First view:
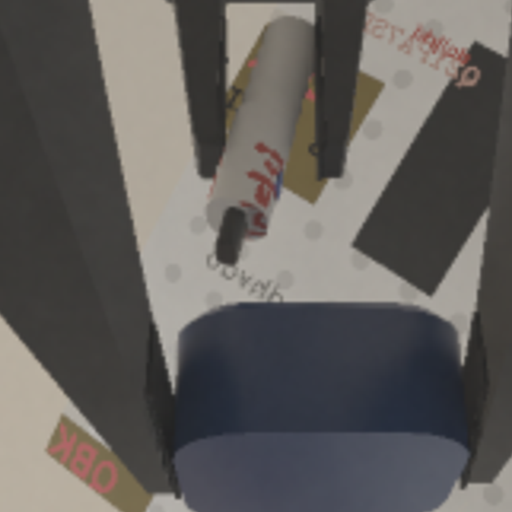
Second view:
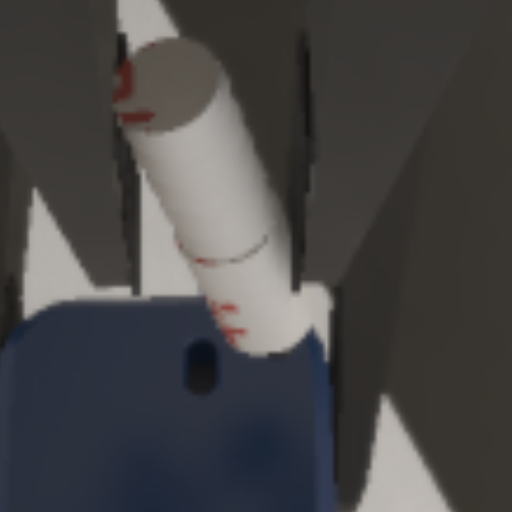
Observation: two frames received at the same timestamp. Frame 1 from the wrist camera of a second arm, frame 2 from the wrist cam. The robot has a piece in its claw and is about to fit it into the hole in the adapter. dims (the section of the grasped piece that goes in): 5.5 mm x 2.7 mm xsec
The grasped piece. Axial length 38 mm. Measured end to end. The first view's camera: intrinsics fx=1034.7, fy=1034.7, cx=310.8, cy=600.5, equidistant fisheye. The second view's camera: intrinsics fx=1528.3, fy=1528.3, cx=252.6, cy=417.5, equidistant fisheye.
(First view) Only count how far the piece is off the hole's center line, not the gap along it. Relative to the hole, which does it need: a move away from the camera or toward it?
toward

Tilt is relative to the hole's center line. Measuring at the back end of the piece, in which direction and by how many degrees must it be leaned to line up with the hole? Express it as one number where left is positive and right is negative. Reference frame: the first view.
+13.2°

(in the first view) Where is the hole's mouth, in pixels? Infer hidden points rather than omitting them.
(285,329)

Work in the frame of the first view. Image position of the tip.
(226,254)

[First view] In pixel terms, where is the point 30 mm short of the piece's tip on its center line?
(281,73)

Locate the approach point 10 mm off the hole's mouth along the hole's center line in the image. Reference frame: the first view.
(284,254)

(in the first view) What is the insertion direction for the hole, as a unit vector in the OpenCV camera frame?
[0.02, 0.98, -0.22]

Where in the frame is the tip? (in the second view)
(279,331)

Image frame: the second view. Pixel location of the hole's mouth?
(201,365)

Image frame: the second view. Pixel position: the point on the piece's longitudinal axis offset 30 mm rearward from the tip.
(193,145)

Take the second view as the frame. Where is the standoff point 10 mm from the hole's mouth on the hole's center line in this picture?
(199,316)

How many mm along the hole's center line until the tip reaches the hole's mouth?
11.7 mm

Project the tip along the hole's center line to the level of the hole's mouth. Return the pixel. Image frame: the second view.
(275,387)

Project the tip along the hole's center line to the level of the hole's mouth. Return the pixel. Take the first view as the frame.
(224,339)
